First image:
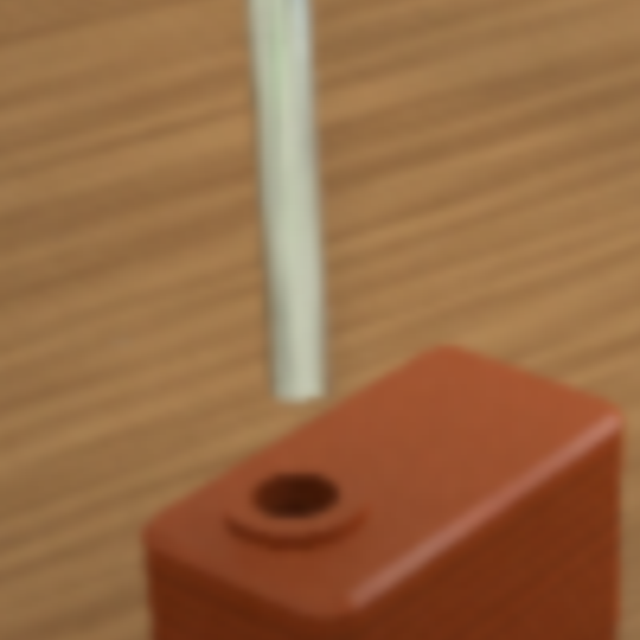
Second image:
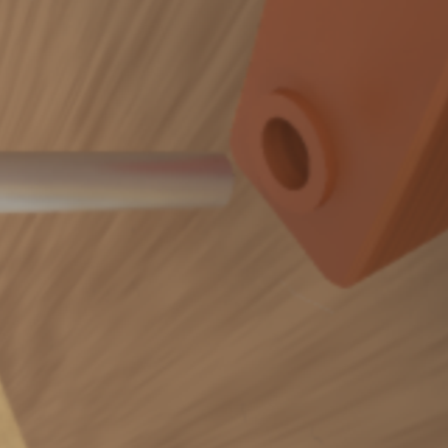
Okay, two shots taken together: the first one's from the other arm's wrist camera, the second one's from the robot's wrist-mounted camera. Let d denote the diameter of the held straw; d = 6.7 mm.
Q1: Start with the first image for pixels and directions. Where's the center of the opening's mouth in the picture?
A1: (295, 495)

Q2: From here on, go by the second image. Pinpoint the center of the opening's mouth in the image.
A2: (285, 154)

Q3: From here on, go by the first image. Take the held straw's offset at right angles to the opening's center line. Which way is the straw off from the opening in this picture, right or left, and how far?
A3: Right, 1.1 mm

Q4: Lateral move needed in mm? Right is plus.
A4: -1.1 mm

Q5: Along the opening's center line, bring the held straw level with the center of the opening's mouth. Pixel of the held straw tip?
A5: (305, 490)

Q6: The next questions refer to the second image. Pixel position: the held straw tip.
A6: (217, 180)

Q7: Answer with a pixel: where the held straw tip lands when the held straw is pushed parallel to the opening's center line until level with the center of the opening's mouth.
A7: (289, 147)

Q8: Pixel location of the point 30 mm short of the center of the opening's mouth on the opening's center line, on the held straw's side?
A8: (92, 237)

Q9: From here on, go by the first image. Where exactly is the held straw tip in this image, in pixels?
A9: (300, 393)

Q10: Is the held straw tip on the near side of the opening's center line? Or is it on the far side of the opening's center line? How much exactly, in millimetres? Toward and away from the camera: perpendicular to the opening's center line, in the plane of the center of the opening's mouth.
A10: far side, 0.8 mm

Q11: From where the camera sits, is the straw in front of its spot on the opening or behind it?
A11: behind

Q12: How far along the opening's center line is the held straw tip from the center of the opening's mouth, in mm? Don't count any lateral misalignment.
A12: 12.0 mm

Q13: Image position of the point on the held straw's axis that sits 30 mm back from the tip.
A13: (284, 105)

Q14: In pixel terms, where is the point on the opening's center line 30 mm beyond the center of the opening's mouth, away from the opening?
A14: (280, 241)

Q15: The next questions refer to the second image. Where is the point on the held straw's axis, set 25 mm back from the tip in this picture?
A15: (33, 181)

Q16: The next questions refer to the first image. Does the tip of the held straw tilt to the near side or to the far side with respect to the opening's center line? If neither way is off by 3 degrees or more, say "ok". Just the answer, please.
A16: near side

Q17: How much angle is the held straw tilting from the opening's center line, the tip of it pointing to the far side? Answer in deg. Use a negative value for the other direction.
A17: -18.6

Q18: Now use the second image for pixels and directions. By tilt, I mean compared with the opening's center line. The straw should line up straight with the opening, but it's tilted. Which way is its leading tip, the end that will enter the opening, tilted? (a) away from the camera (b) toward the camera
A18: a

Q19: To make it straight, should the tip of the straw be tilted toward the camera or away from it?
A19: The tip should be tilted 5.2° toward the camera.
